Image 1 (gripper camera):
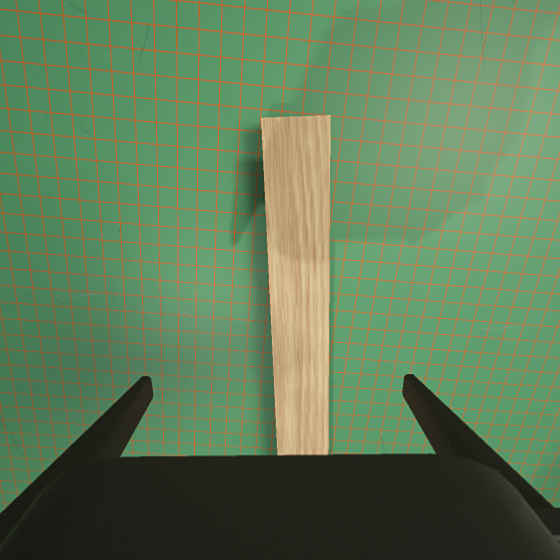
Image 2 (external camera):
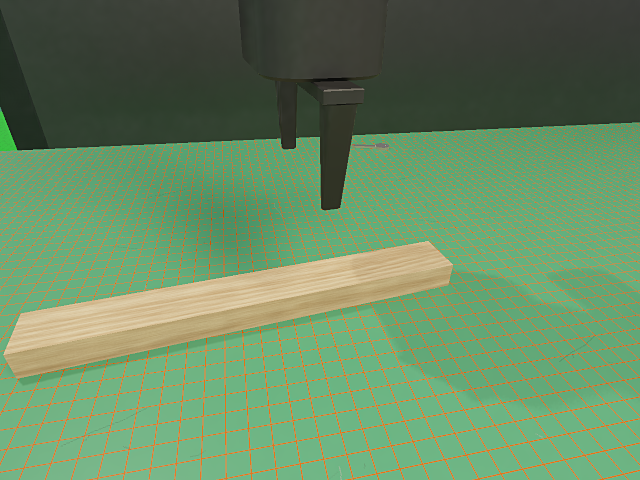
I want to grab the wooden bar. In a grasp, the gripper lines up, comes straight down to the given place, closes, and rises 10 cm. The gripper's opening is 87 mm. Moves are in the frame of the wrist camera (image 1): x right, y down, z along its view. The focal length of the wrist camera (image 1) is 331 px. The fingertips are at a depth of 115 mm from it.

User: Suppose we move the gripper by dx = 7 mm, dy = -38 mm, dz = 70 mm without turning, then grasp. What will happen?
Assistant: It's held firmly, and lifts cleanly.

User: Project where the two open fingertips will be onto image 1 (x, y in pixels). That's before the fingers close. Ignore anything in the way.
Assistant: (214, 278) and (369, 277)
